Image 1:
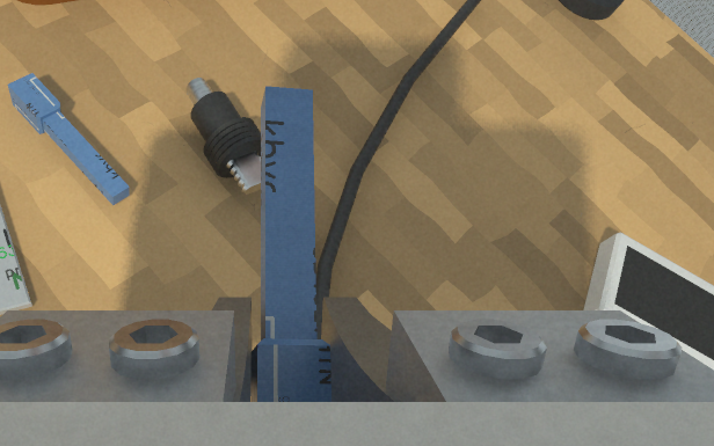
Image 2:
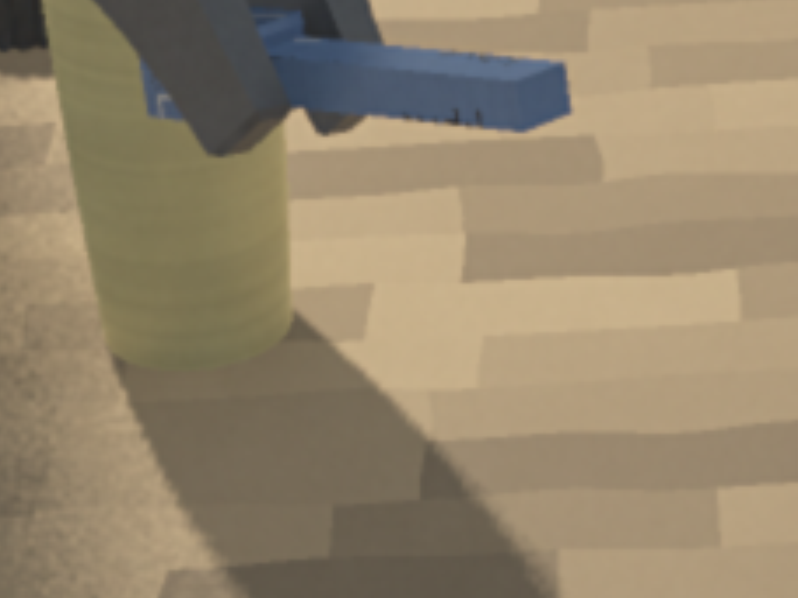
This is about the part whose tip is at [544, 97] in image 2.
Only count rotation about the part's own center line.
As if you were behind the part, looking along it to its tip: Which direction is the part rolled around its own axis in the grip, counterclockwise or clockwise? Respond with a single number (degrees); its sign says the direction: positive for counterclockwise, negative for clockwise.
-7
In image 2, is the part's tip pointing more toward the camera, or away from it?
toward
